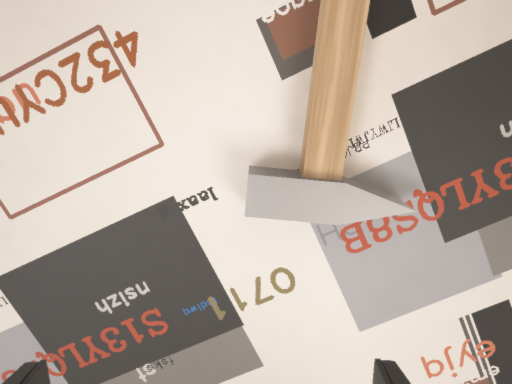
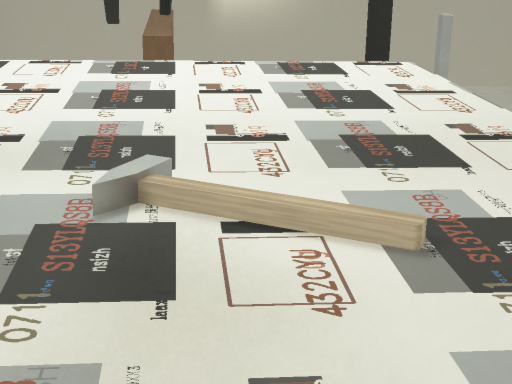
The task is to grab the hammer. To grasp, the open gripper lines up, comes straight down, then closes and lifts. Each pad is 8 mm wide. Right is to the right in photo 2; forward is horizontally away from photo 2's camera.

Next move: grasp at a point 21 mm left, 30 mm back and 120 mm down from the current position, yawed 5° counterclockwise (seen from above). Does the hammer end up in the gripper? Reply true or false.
false
